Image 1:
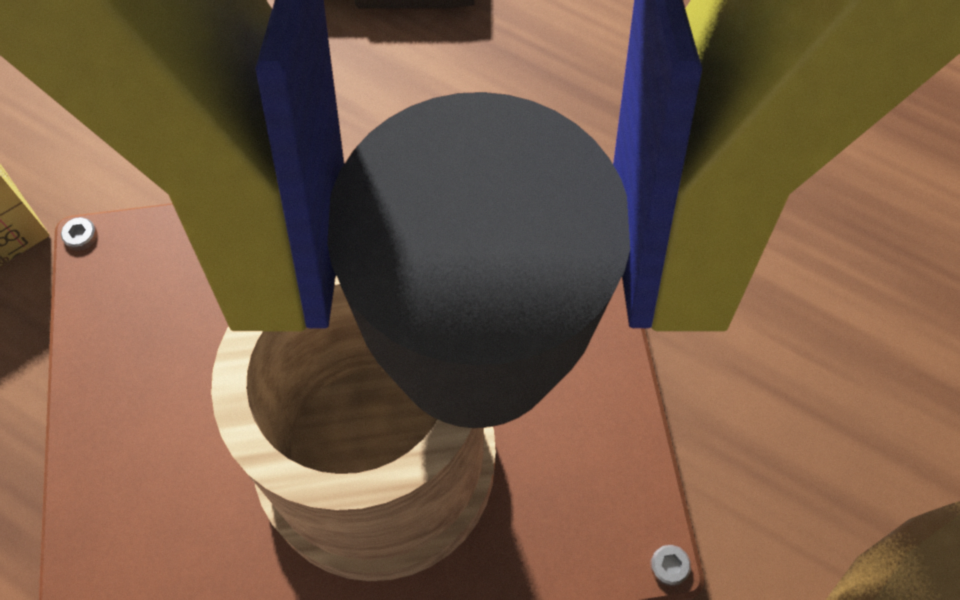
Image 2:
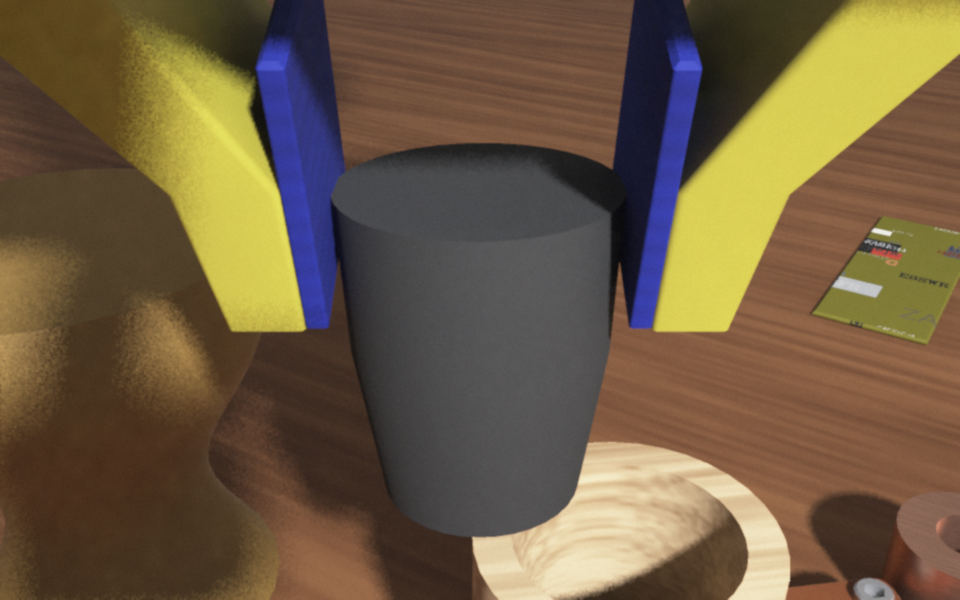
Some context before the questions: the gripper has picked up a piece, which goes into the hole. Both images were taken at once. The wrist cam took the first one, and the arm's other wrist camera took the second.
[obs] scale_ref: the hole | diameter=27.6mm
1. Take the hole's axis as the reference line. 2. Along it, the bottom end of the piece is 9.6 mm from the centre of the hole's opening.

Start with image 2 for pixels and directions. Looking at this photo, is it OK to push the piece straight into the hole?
Not yet. Swing the piece's rear end 3 degrees closer to the camera, pivoting on its lower end. Shift the piece 17 mm right and 2 mm farther from the camera. Then slide it straight in.
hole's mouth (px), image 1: (348, 374)
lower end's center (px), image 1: (476, 344)
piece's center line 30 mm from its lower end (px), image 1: (478, 240)
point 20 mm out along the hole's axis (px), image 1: (327, 313)
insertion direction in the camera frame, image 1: [0.00, 0.42, 0.91]
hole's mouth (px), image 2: (628, 536)
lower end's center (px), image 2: (481, 474)
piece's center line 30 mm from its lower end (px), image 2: (479, 226)
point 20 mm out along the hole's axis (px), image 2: (642, 395)
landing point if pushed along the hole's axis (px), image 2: (481, 538)
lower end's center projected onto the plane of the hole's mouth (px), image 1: (476, 371)
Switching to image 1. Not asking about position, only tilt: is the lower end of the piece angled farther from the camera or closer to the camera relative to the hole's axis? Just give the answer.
farther
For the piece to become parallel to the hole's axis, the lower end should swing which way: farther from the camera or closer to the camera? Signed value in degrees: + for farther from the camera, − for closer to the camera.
-3
